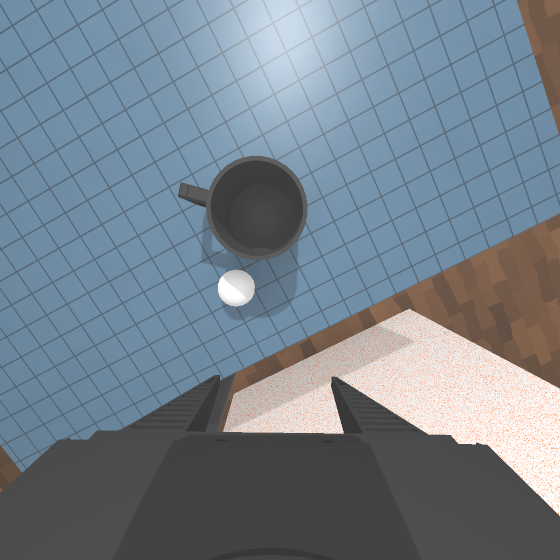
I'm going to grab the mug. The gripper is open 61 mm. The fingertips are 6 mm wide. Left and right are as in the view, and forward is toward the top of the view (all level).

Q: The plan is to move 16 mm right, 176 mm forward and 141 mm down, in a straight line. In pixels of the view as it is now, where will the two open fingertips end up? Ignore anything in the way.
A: (261, 136) and (323, 137)

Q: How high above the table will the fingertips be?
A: 24 mm

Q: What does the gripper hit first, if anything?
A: The mug
